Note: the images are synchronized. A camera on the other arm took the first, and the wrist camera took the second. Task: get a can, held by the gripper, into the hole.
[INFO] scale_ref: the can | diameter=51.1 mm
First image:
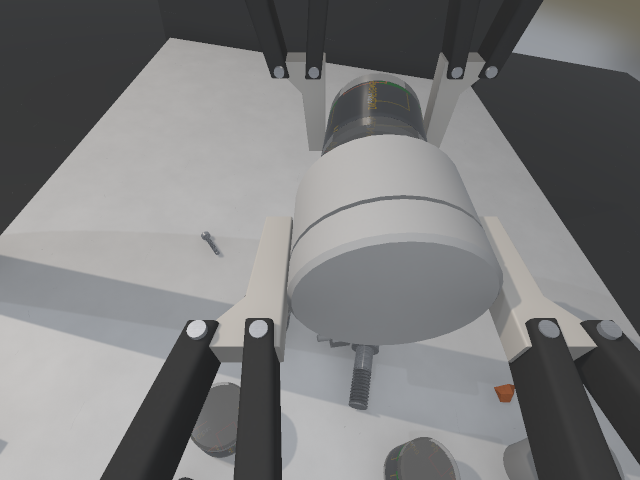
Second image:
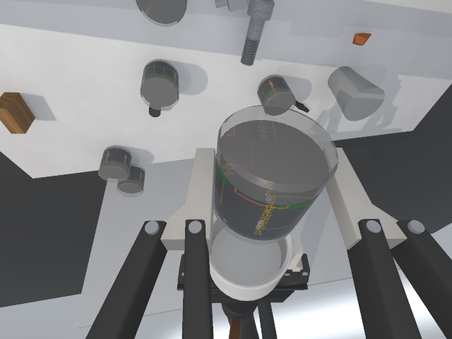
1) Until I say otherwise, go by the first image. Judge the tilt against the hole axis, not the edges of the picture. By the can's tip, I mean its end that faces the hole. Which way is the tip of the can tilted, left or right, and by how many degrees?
Left, 6 degrees
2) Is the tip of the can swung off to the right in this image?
No.
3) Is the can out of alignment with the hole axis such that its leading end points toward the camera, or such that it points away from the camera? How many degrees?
Toward, 1°
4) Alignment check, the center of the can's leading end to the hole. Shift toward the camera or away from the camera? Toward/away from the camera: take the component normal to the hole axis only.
Toward
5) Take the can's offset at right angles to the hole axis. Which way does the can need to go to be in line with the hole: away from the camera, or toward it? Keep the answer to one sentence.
It needs to go toward the camera.
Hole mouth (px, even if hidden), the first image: (376, 206)
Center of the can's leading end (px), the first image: (373, 177)
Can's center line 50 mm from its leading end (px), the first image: (374, 122)
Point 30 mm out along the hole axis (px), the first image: (369, 159)
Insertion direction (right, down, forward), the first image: [0.00, 0.76, -0.65]
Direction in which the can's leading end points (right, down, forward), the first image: [-0.10, 0.75, -0.65]
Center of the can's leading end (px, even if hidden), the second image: (255, 204)
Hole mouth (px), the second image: (248, 239)
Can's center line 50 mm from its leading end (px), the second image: (276, 144)
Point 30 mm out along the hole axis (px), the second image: (251, 218)
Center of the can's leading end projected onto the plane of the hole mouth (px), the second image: (251, 225)
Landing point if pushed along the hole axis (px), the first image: (381, 224)
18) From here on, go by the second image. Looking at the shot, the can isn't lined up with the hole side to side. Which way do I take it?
Left
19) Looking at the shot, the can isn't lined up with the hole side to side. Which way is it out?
Right
